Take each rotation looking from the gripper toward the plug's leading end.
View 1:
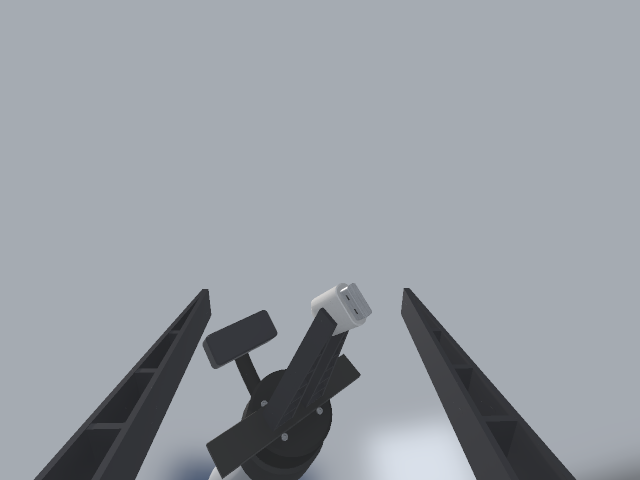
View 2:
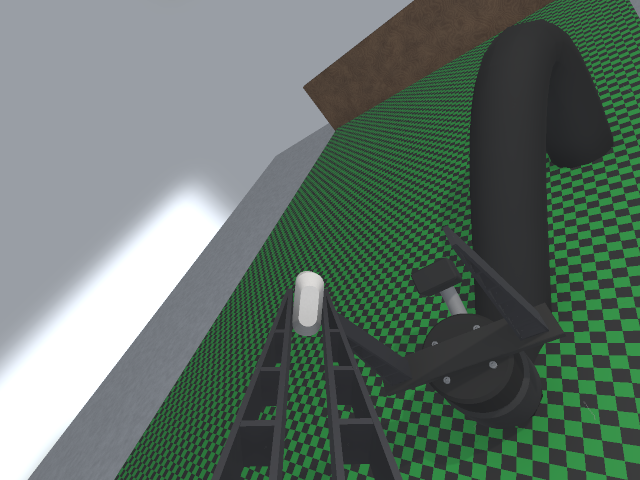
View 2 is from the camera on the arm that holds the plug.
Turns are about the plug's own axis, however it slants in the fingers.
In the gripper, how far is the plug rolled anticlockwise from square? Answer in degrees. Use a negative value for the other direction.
-5.2
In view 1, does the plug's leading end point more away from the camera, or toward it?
Toward
